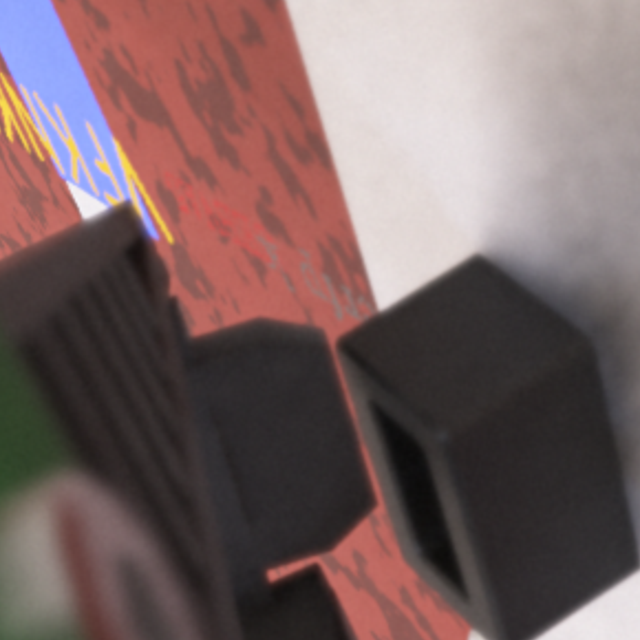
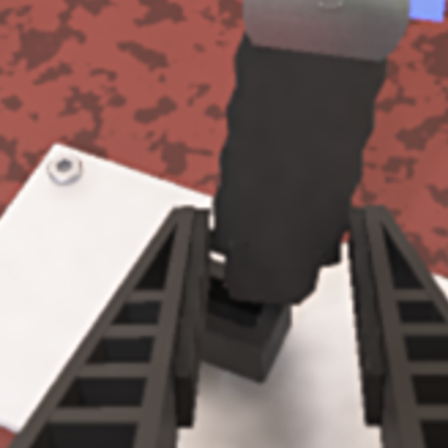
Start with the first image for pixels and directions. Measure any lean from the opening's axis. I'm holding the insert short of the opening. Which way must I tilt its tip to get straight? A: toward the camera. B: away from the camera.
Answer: B
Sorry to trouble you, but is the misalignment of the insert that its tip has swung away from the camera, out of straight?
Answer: No
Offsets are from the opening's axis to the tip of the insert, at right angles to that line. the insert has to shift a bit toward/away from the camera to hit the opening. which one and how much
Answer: away, 3.2 mm
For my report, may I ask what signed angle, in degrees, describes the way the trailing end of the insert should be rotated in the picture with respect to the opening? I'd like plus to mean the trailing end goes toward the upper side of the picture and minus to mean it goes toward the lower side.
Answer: -15°
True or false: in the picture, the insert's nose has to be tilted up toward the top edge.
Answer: True
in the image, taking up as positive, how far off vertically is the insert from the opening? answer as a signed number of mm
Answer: +6.5 mm
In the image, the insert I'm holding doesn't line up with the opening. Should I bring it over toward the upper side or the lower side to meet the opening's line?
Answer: lower
